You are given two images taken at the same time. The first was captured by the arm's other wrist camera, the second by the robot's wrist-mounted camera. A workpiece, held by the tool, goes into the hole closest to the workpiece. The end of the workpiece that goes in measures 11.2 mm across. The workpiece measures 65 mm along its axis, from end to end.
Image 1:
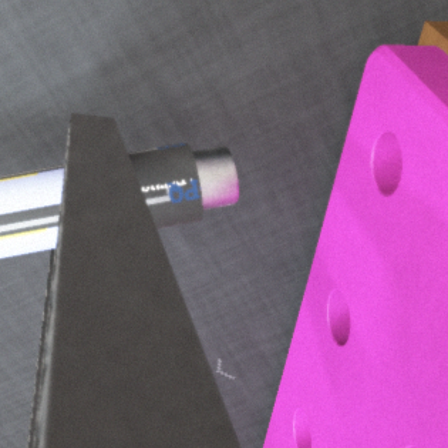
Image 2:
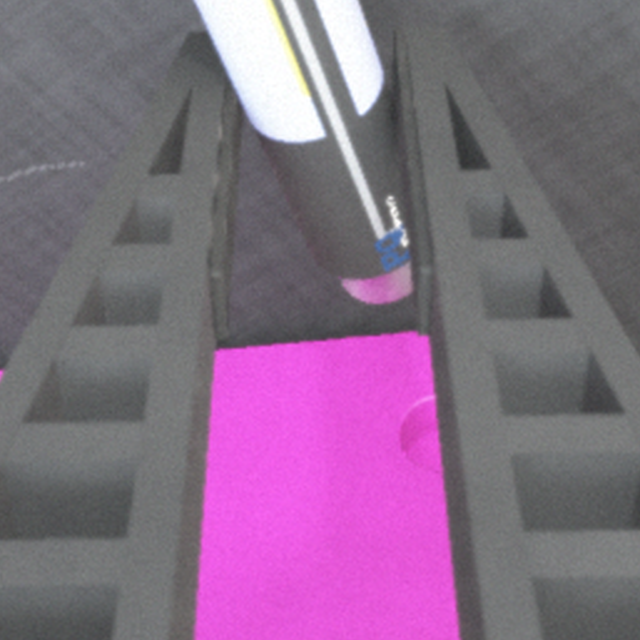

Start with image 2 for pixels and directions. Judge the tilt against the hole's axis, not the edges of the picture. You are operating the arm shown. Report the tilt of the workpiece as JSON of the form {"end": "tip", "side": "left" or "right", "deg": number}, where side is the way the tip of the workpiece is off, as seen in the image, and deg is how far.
{"end": "tip", "side": "right", "deg": 10}
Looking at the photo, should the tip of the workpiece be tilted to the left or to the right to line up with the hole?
To the left.
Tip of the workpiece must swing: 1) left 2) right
1
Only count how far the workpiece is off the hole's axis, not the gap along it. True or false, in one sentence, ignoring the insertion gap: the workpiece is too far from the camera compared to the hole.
True, it is too far from the camera.
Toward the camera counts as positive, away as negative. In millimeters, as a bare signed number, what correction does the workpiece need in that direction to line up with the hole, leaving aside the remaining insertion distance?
4
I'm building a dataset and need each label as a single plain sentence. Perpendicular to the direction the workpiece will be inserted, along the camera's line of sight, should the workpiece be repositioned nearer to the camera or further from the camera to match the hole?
It should be repositioned nearer to the camera.
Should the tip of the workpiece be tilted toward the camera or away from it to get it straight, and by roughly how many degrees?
Toward the camera, 4°
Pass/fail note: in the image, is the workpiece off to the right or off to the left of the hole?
Off to the left
